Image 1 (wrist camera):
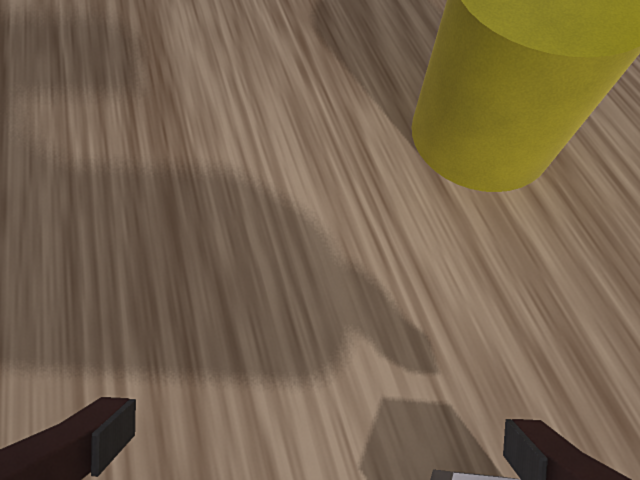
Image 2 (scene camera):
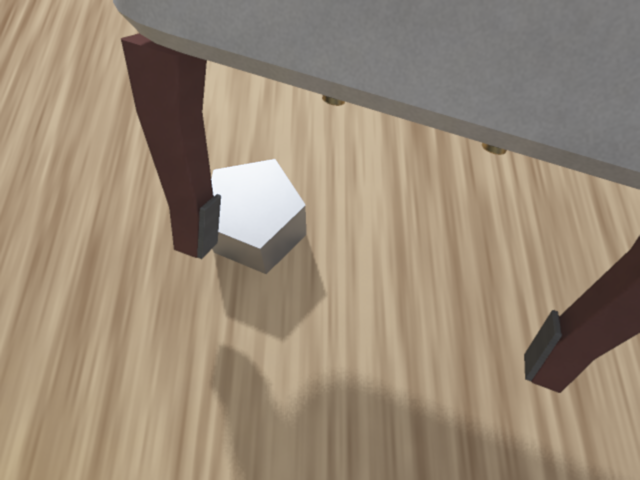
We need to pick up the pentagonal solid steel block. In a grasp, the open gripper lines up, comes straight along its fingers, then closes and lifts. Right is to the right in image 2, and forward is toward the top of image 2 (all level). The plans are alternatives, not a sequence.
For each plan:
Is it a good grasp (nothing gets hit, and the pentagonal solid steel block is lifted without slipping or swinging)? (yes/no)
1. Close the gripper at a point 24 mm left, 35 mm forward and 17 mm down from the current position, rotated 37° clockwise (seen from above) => yes
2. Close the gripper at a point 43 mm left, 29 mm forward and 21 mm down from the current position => yes
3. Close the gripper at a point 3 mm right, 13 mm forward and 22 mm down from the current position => no
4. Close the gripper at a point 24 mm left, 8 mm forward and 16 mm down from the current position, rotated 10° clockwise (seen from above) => no
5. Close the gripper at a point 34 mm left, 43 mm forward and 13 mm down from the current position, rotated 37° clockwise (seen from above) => yes
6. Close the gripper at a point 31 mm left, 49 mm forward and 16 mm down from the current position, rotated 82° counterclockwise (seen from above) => yes
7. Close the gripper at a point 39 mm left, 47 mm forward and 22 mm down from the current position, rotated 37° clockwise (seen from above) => yes
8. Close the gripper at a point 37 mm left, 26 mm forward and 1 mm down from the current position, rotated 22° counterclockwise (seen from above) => no
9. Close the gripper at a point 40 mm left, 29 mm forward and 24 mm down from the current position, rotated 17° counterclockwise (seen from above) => yes
